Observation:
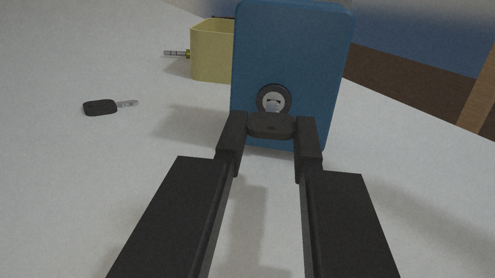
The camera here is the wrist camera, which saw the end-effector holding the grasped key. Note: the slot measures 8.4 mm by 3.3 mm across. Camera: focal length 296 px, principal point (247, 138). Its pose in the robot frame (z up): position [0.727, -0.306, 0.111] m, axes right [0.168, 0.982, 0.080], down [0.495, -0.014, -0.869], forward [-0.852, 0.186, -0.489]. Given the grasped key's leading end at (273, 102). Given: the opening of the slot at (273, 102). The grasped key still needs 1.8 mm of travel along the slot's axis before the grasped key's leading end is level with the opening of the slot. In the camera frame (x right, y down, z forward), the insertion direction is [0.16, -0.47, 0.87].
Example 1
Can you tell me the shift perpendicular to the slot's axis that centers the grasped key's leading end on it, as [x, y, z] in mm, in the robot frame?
[0.0, 0.0, -0.6]

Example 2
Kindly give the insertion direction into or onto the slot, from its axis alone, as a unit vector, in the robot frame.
[-0.95, 0.32, 0.00]

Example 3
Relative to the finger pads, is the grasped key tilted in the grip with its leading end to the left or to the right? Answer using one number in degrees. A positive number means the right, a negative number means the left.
0

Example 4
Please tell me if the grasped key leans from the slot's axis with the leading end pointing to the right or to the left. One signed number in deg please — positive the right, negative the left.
-3

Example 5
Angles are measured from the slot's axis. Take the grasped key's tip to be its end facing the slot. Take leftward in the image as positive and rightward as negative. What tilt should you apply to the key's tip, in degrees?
-3°

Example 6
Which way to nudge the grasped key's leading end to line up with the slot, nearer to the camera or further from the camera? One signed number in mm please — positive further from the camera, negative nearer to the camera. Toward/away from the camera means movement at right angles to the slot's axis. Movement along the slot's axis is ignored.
0.6

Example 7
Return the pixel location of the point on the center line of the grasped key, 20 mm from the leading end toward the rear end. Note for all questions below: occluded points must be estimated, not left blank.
(272, 116)

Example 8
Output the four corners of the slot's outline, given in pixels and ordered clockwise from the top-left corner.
(267, 98), (280, 100), (279, 105), (266, 103)

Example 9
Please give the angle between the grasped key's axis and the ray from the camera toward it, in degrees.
22

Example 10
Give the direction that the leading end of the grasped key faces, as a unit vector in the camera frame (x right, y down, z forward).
[0.11, -0.48, 0.87]

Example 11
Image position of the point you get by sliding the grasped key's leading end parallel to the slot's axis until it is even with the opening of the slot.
(273, 101)

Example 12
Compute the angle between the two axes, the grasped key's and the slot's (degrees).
3
